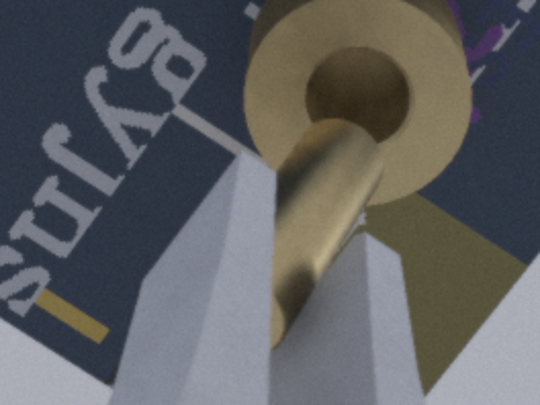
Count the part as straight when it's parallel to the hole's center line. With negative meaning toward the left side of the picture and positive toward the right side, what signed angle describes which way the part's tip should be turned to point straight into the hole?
-20°
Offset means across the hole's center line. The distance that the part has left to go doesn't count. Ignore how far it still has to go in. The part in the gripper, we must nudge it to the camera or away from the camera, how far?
To the camera, 2.5 mm.
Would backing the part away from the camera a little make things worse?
Yes
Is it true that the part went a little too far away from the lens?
Yes
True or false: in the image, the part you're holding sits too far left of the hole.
True
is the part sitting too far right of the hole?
no
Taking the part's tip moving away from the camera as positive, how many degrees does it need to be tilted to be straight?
7°
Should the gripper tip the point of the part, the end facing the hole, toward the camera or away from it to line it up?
Away from it
